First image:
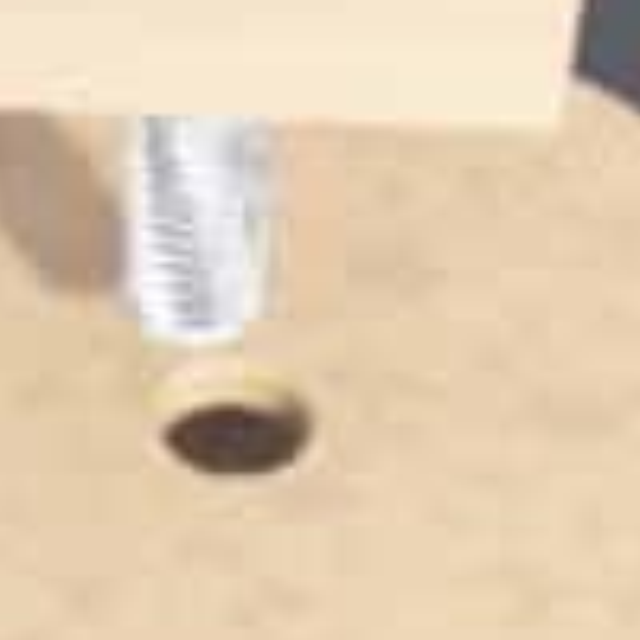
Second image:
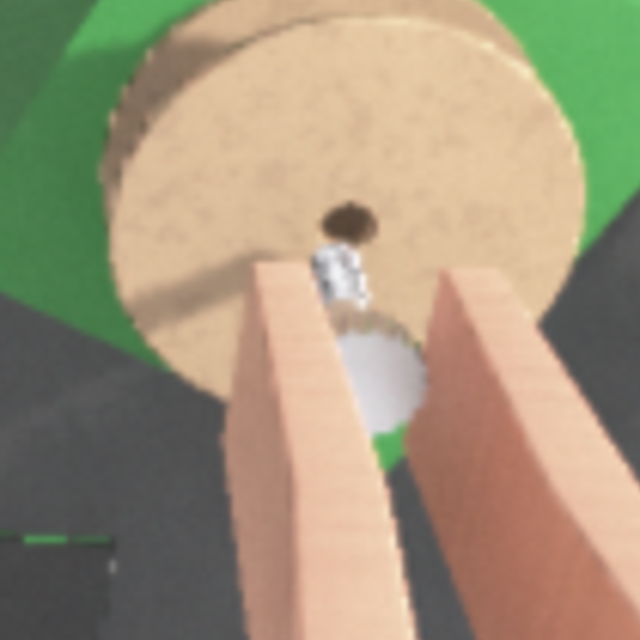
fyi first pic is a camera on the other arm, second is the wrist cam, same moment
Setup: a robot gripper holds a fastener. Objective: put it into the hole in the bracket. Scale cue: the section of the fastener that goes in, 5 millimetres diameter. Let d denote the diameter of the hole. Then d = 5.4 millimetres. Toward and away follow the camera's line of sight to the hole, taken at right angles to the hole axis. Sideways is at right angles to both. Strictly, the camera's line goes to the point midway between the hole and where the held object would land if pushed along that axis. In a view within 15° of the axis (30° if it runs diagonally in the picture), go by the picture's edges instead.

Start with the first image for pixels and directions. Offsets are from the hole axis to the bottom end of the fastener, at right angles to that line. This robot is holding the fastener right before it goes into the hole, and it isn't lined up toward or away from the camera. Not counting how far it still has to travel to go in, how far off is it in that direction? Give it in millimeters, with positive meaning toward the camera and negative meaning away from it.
-2 mm
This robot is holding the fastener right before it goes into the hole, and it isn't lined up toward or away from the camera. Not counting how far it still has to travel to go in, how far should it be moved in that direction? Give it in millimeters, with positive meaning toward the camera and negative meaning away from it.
+2 mm
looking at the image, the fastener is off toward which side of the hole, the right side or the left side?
the left side
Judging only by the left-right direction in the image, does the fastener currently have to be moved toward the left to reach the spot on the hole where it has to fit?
No
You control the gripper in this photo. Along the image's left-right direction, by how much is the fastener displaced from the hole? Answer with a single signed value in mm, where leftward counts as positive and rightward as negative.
+2 mm
